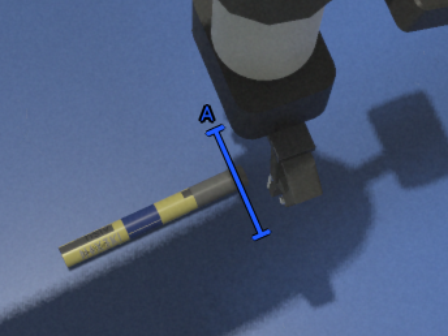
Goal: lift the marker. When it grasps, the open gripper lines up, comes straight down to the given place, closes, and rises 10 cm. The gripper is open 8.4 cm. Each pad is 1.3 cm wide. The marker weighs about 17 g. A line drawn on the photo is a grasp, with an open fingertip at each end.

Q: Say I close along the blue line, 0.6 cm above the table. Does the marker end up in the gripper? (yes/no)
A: yes
